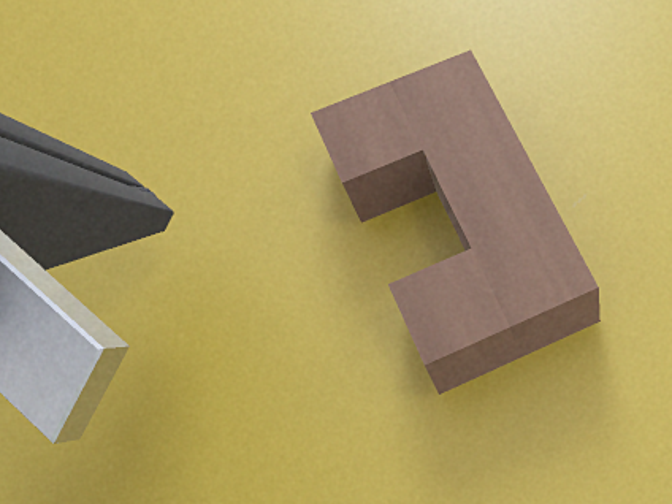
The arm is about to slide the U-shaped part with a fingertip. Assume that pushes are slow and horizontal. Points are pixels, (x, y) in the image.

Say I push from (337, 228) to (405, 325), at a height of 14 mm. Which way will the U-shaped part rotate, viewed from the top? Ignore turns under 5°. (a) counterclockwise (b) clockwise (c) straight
a
